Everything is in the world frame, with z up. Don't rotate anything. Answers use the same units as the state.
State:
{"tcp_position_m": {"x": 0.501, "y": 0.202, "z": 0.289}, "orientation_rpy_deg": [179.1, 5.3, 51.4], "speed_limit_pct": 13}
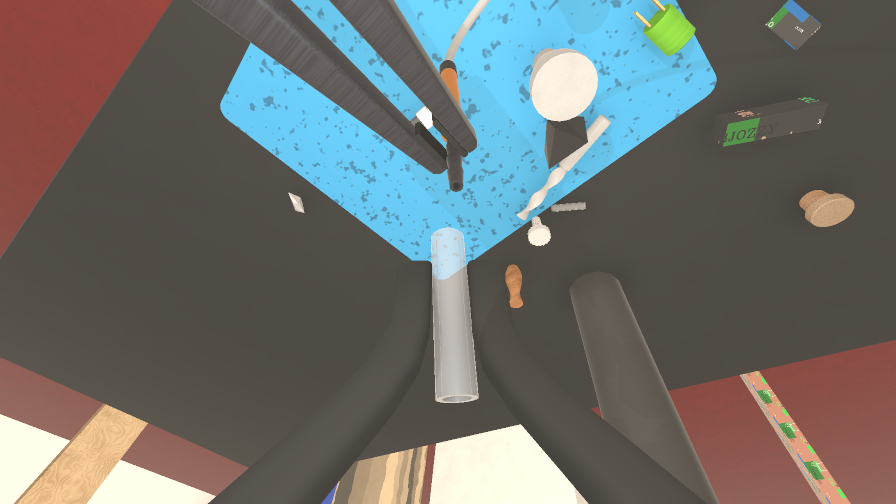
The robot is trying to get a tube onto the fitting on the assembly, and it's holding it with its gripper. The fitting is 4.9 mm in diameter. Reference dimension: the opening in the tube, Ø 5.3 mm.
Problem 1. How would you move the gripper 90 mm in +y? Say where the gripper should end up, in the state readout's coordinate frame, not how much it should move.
{"x": 0.501, "y": 0.292, "z": 0.289}

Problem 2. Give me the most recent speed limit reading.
13%
